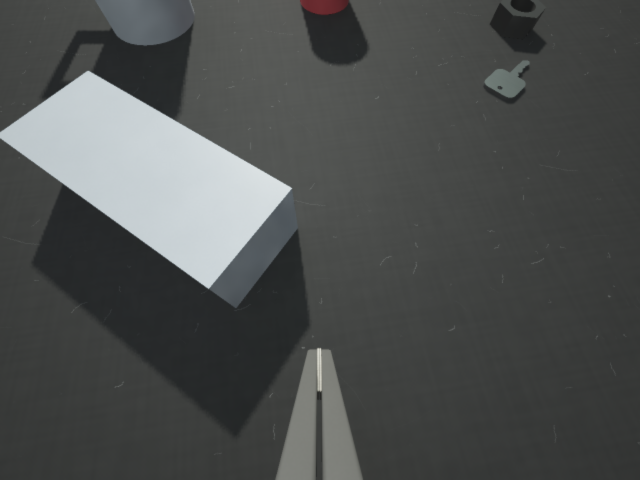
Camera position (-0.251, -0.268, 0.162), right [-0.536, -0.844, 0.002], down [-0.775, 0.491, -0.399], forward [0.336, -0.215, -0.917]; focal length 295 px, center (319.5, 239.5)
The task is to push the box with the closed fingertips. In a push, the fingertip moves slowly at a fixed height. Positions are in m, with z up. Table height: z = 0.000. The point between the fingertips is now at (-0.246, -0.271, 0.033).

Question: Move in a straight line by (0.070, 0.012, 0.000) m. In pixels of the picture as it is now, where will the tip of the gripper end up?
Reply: (220, 236)

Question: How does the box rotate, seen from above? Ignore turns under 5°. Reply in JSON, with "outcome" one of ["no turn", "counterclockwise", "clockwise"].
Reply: {"outcome": "no turn"}
